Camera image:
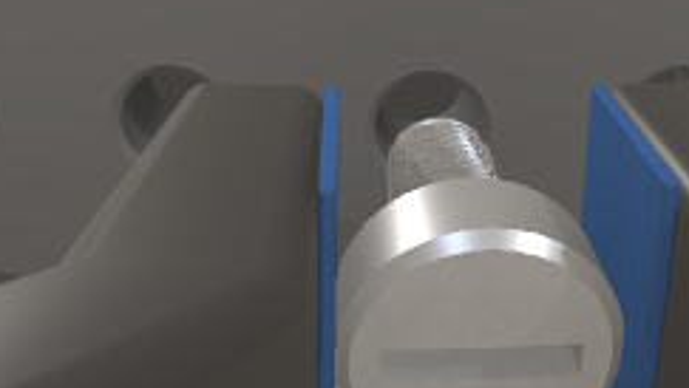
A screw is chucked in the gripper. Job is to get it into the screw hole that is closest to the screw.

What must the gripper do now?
It's lined up and straight, so push it straight in.
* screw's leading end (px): [437, 163]
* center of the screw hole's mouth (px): [428, 129]
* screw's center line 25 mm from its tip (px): [473, 325]
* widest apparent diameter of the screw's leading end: 101 px
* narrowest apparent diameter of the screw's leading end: 91 px
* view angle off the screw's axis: 22.1 degrees

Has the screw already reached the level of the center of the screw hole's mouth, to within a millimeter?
no
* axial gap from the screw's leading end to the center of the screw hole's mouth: 0.008 m
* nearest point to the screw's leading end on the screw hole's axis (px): [436, 165]
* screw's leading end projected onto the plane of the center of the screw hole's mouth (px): [429, 128]
